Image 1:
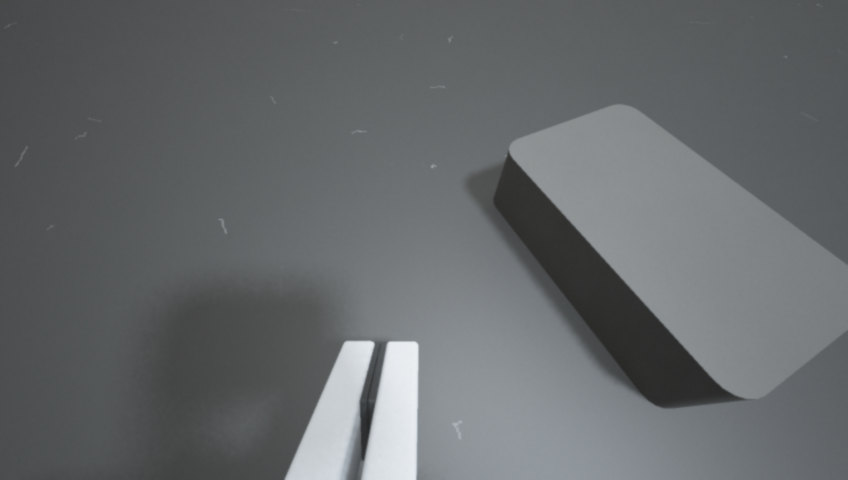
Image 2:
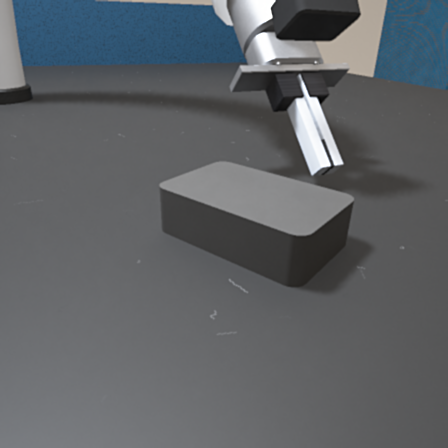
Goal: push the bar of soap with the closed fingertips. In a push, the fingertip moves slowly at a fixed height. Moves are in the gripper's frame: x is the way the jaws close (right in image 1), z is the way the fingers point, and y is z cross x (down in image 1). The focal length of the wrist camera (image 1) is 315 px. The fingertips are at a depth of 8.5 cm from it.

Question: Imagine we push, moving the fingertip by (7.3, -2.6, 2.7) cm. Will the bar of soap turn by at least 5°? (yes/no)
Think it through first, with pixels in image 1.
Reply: The push goes from (381, 365) to (607, 249).
In image 1, it goes mostly right.
The center of mass is at (640, 233).
The push's line passes through the center of mass.
Pushing right, through the center of mass, slides it with almost no turn.
Answer: no
